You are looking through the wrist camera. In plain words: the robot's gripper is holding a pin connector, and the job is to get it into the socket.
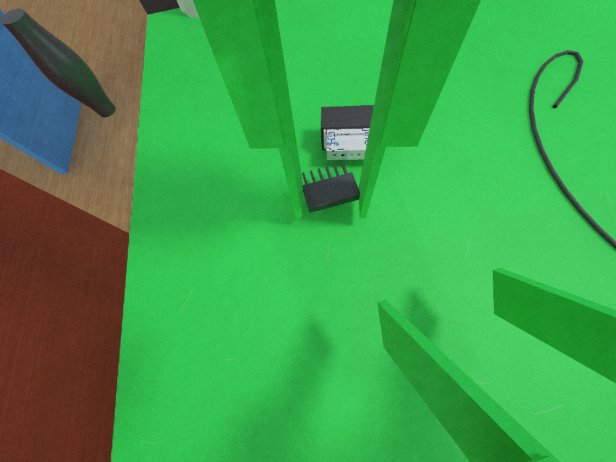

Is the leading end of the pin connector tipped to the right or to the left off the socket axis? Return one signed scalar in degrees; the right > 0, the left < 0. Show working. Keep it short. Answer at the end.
Leading end at (322,168)
20 mm back along its center line: (331,194)
If it were straight, that would be at (321,196)
The difference has a component of 9.9 px to the right
At about 1.67 px/mm, that's 9.9 / 1.67 = 5.9 mm
Its tail end leans asin(5.9 / 20) = 17° that way, so its leading end points to the left
Answer: -17
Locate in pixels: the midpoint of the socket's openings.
(354,155)
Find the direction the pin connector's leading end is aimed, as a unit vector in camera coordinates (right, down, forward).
[-0.25, -0.89, 0.39]
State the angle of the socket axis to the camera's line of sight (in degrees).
53°
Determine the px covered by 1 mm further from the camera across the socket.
1.0
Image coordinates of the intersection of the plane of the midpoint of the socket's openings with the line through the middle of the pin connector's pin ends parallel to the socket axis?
(322,156)
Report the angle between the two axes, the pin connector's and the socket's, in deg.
17°
